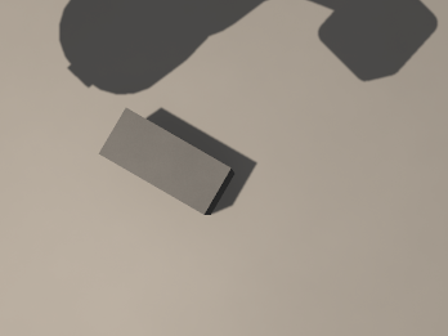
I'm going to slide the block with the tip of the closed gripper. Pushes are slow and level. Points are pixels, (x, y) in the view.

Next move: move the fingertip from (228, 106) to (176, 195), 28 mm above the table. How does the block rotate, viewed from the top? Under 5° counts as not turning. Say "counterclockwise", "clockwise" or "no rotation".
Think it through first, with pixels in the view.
In the view, it goes mostly down.
The center of mass is at (171, 164).
The push's line passes right of the center of mass.
Pushing down, right of the center of mass, turns it clockwise.
Answer: clockwise
